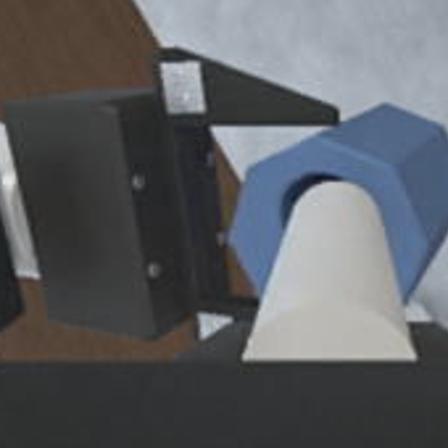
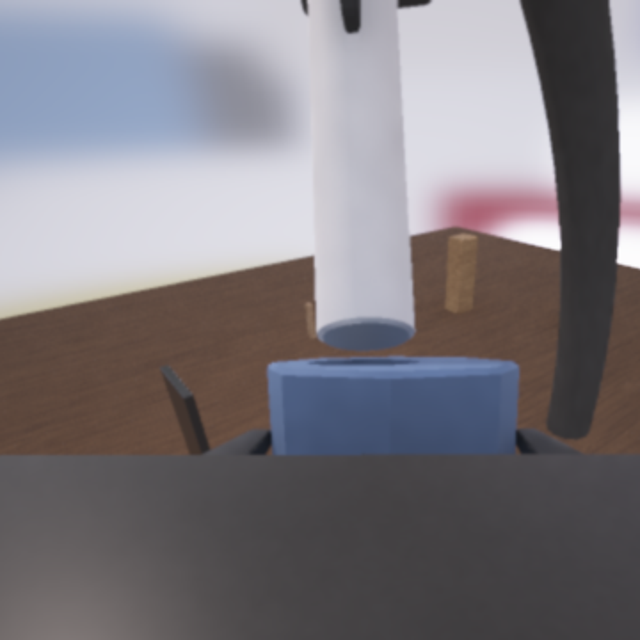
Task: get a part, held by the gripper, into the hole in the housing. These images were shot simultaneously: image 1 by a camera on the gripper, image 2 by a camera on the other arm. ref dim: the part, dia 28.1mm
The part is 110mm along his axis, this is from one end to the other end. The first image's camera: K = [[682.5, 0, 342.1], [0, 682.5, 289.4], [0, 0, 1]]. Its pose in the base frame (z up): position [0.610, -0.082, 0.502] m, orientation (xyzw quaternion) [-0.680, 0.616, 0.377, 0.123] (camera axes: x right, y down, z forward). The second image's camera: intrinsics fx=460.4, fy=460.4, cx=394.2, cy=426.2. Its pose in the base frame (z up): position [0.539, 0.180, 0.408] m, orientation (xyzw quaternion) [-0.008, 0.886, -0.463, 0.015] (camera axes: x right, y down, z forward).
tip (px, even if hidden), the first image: [336, 226]
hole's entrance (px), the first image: [321, 219]
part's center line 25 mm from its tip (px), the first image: [335, 246]
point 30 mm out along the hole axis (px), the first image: [285, 247]
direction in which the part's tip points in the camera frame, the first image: [0.00, -0.31, 0.95]
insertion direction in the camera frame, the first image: [0.31, -0.36, 0.88]
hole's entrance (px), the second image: [363, 362]
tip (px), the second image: [366, 338]
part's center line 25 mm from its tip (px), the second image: [363, 256]
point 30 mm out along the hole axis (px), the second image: [361, 247]
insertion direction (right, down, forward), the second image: [0.01, 0.98, 0.19]
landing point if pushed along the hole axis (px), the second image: [366, 360]
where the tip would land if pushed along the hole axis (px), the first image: [342, 220]

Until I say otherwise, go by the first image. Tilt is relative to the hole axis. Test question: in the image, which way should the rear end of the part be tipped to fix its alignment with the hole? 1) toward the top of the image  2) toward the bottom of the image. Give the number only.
2

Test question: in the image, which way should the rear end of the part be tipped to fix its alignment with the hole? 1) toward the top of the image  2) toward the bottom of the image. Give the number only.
2

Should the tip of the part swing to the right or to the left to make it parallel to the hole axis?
right

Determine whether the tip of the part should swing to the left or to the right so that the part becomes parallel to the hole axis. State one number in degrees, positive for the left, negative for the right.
-18

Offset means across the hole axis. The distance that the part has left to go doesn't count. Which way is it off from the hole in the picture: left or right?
Right

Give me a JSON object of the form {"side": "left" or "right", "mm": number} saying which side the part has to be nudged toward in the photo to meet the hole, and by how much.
{"side": "left", "mm": 7.2}
